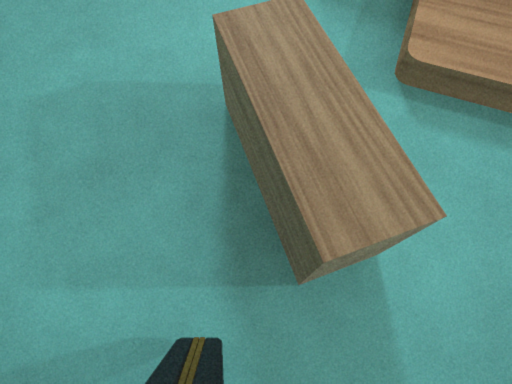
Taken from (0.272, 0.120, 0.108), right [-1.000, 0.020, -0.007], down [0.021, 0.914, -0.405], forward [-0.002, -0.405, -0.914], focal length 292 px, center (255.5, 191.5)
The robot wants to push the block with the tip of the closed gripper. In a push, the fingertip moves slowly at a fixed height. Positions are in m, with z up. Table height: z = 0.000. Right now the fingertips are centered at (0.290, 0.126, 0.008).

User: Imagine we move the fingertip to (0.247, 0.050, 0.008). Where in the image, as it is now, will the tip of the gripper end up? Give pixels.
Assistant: (316, 133)

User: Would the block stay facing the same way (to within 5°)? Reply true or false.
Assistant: false
